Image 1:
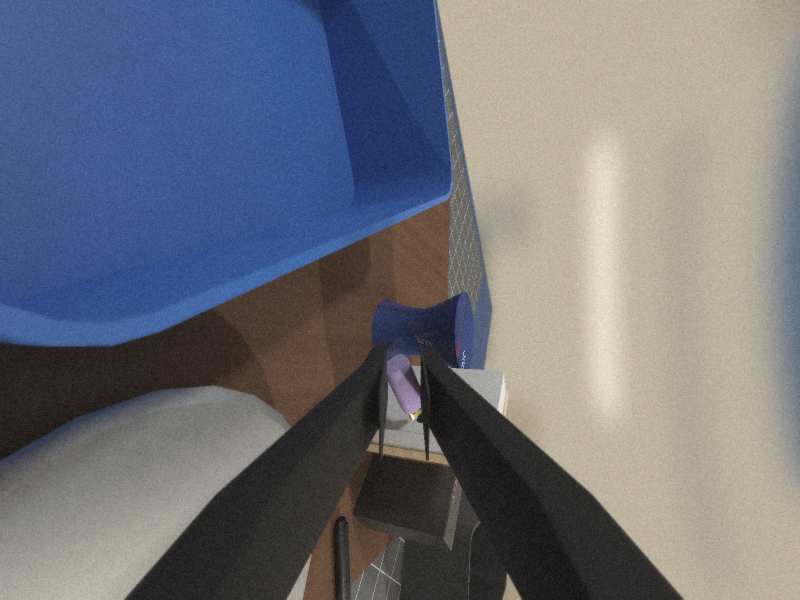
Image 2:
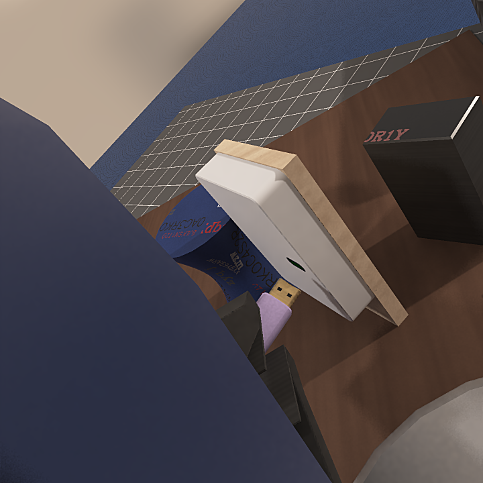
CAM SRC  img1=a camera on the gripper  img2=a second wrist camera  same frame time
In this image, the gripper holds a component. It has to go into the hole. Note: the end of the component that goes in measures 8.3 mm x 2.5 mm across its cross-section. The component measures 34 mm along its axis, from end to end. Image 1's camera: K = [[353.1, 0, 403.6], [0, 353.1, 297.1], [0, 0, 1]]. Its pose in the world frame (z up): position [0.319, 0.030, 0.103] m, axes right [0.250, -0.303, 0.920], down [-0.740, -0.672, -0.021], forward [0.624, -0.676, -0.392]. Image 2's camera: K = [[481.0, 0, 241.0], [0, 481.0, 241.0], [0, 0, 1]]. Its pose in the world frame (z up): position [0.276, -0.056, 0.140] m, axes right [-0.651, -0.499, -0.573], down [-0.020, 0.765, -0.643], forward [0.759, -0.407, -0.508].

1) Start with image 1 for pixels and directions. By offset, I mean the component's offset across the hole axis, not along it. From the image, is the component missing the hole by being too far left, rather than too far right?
Yes
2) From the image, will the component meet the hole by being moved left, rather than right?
No
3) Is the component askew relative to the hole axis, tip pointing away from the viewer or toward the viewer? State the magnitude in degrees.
8° away
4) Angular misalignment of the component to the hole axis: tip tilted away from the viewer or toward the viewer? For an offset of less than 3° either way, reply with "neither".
away
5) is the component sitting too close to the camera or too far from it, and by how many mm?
too close to the camera, 5.9 mm
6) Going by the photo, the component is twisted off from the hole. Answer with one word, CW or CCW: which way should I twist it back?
CCW
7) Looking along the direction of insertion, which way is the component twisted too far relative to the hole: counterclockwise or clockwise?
clockwise
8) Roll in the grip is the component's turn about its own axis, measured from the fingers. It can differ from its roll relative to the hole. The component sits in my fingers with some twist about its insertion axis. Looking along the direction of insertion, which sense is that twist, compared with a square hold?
Counterclockwise
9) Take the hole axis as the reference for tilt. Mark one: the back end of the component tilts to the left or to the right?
left
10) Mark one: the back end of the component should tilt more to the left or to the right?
right
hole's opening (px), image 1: [422, 414]
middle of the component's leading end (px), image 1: [417, 413]
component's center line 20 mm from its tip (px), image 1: [405, 385]
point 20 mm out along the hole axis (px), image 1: [414, 382]
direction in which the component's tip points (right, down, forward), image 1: [0.28, 0.78, 0.56]
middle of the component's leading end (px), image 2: [290, 285]
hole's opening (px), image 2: [295, 264]
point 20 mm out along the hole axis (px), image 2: [254, 308]
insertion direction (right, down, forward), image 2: [0.69, -0.72, 0.13]
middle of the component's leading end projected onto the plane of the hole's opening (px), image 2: [305, 268]
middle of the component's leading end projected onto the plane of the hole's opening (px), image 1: [420, 425]
